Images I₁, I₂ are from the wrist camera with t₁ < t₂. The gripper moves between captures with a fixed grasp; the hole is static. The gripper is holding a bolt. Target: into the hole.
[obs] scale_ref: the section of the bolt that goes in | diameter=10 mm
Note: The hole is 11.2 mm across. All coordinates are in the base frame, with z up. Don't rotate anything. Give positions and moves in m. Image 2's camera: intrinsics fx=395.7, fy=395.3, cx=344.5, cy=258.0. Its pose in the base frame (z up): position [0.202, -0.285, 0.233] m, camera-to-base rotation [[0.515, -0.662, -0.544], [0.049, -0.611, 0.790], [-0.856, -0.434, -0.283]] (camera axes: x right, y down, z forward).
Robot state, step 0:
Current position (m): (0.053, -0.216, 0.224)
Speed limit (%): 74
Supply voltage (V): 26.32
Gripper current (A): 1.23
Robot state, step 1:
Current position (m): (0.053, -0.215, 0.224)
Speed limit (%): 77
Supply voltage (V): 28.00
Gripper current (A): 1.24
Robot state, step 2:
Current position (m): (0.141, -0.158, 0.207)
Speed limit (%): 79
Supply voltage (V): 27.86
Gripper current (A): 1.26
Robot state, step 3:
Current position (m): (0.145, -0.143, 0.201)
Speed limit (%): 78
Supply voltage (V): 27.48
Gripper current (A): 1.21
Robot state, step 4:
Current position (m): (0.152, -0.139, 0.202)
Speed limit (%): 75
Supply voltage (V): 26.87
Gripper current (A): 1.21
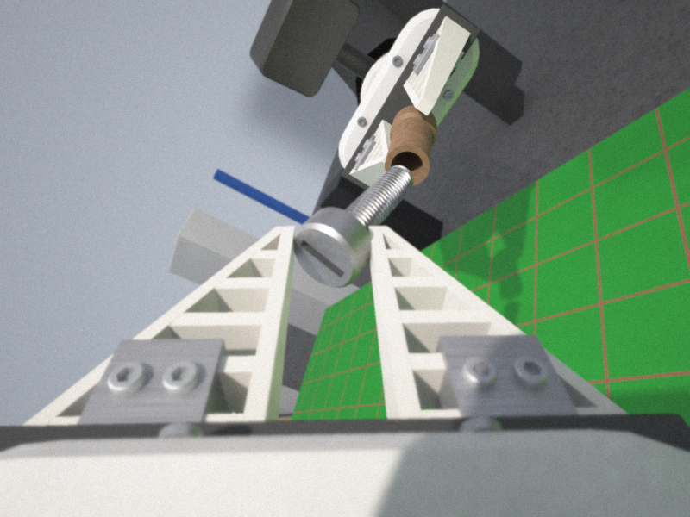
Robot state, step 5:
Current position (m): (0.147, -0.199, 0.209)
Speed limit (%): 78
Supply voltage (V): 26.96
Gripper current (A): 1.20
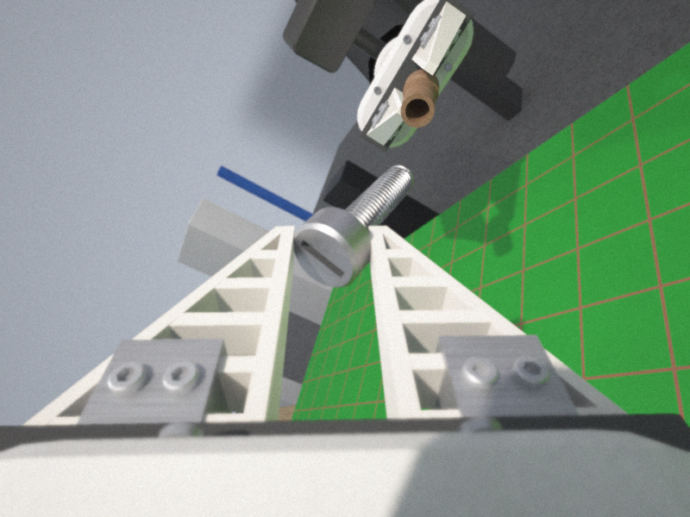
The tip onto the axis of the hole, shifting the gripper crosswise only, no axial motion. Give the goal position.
(0.147, -0.199, 0.208)
